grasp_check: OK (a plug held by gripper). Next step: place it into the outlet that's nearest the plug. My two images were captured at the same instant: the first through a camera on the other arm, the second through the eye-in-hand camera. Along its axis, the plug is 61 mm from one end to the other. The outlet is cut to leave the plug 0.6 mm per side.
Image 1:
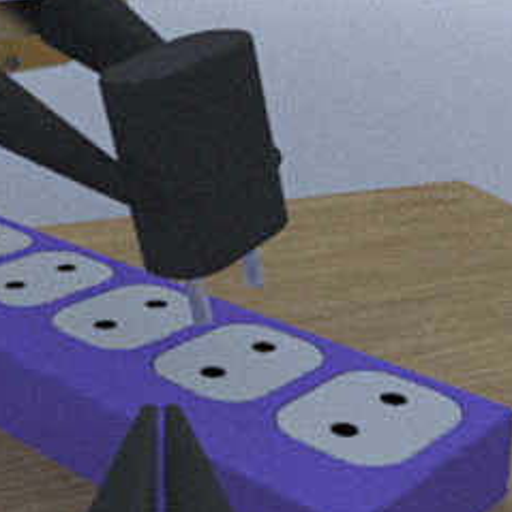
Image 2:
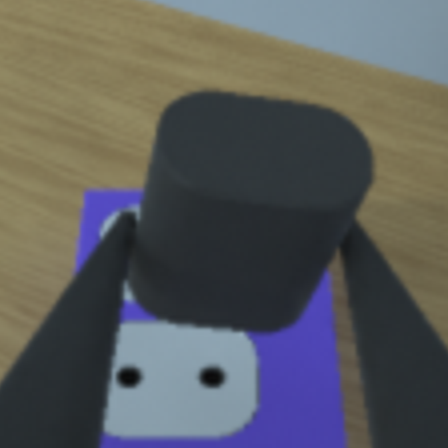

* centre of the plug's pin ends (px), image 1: (231, 303)
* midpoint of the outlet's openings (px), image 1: (239, 359)
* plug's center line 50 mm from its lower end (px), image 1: (186, 101)
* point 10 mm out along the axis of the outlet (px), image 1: (240, 321)
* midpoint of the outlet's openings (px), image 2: (170, 377)
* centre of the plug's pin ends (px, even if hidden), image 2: (205, 316)
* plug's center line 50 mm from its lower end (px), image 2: (254, 183)
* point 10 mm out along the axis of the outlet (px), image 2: (168, 354)
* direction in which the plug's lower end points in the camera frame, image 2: [-0.20, 0.72, 0.66]
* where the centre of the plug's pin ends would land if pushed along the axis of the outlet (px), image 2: (207, 362)
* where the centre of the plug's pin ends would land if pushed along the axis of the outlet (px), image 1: (229, 376)
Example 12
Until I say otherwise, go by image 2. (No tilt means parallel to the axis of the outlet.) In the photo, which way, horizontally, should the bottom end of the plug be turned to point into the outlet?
Right
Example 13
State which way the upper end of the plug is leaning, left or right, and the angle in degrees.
Right, 11 degrees
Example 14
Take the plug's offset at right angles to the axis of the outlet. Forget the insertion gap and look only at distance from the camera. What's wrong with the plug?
Too far from the camera.
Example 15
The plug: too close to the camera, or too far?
Too far
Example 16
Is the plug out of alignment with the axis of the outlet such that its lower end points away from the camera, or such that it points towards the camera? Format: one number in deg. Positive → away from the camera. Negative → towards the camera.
8
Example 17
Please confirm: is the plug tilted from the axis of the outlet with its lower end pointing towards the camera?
no
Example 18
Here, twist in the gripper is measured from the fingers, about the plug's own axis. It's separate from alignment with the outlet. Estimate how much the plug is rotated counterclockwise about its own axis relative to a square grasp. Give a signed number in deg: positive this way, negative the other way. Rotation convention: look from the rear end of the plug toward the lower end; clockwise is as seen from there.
-1
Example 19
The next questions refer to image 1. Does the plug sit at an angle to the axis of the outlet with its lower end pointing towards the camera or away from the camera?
away
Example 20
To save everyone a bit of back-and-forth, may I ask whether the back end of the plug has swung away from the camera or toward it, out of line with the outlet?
Toward
